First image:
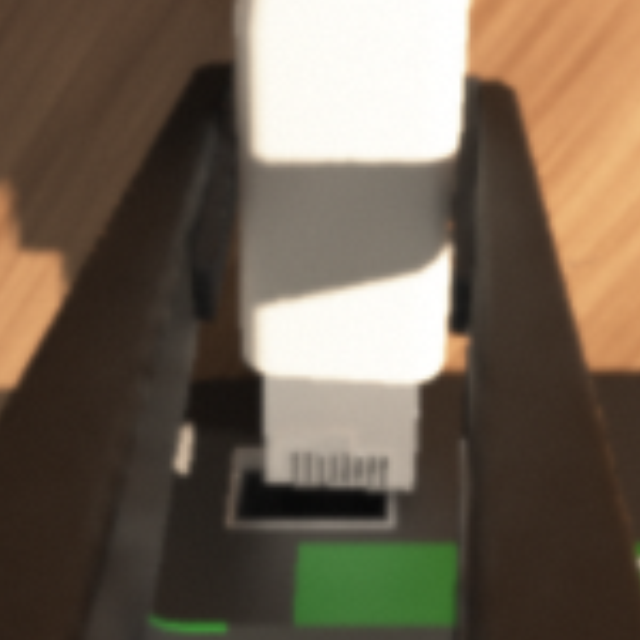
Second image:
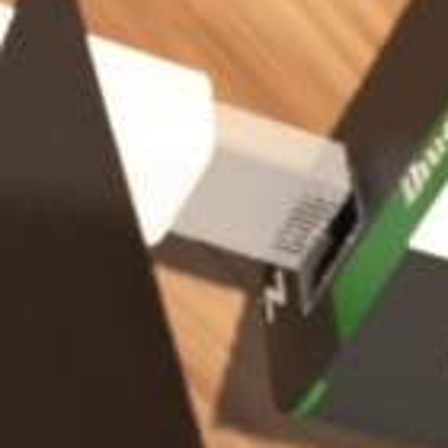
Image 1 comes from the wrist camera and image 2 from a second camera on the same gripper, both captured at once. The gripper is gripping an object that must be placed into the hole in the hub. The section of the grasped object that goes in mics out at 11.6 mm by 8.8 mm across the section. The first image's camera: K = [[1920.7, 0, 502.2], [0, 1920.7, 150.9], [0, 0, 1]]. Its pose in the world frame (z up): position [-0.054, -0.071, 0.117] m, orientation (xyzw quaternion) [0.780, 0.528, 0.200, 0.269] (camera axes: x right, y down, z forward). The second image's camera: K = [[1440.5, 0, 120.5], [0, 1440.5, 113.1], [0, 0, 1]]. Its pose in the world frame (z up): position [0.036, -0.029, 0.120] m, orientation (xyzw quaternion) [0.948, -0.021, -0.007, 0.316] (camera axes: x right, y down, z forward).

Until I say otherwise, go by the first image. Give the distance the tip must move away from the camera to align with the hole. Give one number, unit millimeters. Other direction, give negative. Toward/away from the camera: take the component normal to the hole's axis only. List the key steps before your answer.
The first image: tip at (342, 456), hole at (312, 487)
The second image: tip at (320, 208), hole at (328, 241)
Let g be the gap along the axis, d the offset away from the first image's camera, and s the offset to the right in the first image
s ≈ 2.5 mm
In the first image it looks 2.3 mm out along the axis: 0.66 g + 0.75 d - 0.01 s = 2.3
In the second image it looks 1.6 mm out along the axis: 0.93 g + 0.3 d - 0.2 s = 1.6
Solving: g = 1.8 mm, d = 1.6 mm
Answer: -1.6

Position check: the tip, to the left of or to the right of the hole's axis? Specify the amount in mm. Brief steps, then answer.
Tip at (342, 456), hole at (312, 487)
Gap along the axis ≈ 1.8 mm
Pushed straight in, it lands at (343, 471)
Its miss has a component of 30.9 px to the right
Scale that way ≈ 12.4 px/mm
Offset = 30.9 / 12.4 = 2.5 mm
Answer: Right, 2.5 mm

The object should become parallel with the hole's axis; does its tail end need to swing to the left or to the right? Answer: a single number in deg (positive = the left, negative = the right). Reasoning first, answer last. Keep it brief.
Tip at (342, 456)
30 mm back along its center line: (349, 171)
If it were straight, that would be at (333, 171)
The difference has a component of 16.5 px to the right
At about 14.15 px/mm, that's 16.5 / 14.15 = 1.2 mm
Its tail end leans asin(1.2 / 30) = 2° that way, so its tip points to the left
Answer: 2
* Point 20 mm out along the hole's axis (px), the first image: (304, 308)
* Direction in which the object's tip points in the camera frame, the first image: [-0.07, 0.77, 0.63]
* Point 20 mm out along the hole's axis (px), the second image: (139, 187)
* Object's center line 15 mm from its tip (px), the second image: (181, 162)
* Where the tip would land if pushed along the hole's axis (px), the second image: (337, 213)

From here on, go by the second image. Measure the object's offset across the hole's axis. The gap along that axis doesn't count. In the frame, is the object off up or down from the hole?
up

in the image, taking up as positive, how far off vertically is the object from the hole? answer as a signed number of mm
+2.9 mm
